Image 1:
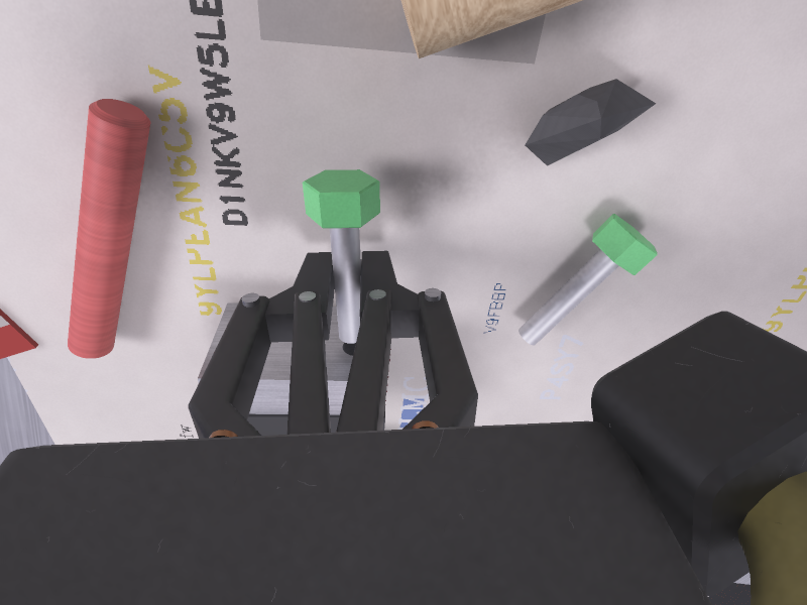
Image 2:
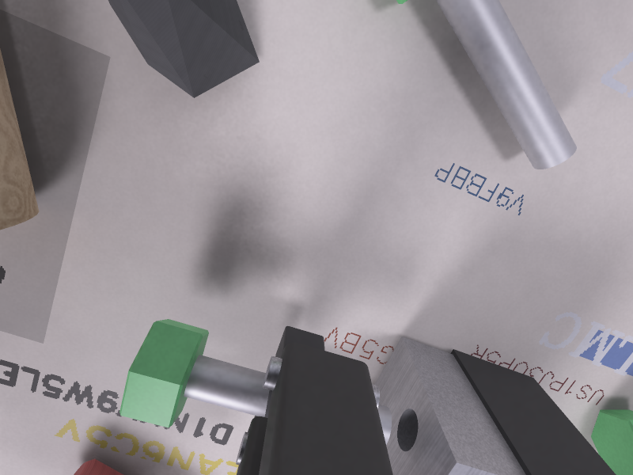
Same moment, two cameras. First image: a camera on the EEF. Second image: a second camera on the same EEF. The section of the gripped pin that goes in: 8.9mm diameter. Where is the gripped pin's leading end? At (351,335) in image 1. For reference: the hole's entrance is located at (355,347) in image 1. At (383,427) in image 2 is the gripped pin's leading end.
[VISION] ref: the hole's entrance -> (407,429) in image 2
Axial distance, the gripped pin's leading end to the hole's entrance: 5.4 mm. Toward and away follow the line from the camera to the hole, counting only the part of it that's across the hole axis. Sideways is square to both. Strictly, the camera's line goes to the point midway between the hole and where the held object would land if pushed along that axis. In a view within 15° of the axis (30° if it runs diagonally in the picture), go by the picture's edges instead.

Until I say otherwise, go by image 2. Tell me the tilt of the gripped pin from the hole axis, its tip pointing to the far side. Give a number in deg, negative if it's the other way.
-5

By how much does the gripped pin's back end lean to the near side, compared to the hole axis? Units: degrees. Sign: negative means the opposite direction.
-5

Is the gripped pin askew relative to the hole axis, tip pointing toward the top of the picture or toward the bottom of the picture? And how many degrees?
Up, 2 deg

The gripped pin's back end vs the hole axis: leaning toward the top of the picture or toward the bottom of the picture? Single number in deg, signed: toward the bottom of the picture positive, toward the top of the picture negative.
2
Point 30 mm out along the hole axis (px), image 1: (358,276)
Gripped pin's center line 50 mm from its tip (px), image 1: (342,198)
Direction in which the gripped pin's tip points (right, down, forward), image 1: [-0.01, 0.83, 0.56]
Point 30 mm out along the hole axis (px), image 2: (286,392)
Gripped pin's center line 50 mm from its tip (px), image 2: (169,369)
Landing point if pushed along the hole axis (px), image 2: (404,433)
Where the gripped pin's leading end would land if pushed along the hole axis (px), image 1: (351,346)
